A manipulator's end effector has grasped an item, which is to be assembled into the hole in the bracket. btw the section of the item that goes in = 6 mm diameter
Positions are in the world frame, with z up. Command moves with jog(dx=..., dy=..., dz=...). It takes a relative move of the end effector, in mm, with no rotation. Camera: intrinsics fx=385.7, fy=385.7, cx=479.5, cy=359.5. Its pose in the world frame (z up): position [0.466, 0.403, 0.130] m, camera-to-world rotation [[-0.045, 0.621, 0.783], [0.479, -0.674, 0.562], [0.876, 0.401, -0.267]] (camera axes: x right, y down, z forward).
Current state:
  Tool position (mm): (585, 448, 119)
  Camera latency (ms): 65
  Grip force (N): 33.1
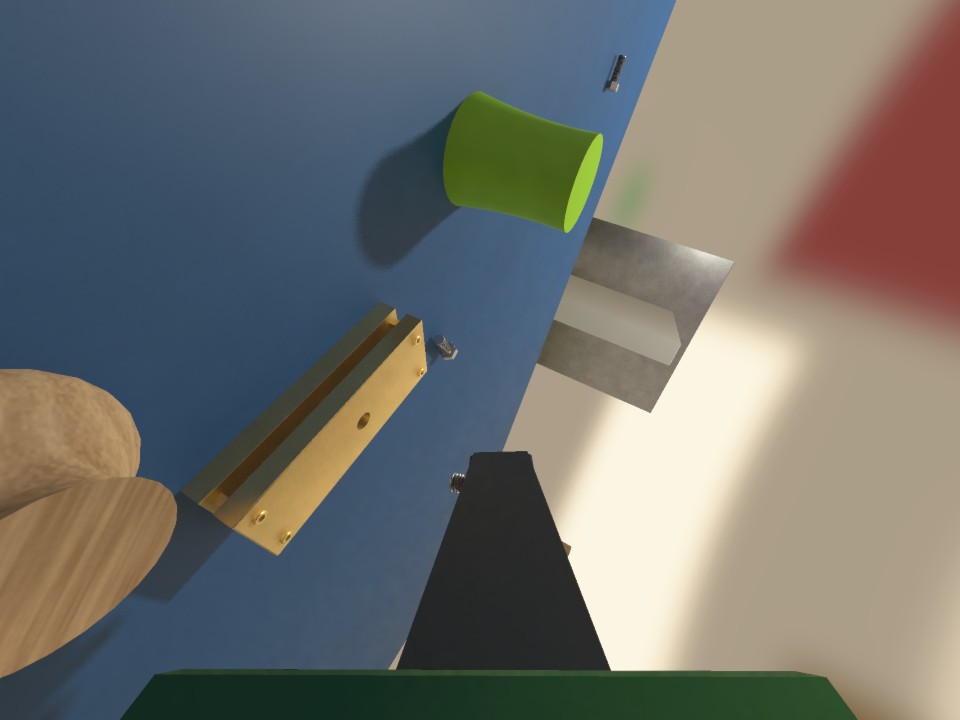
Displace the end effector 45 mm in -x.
jog(dx=-45, dy=0, dz=0)
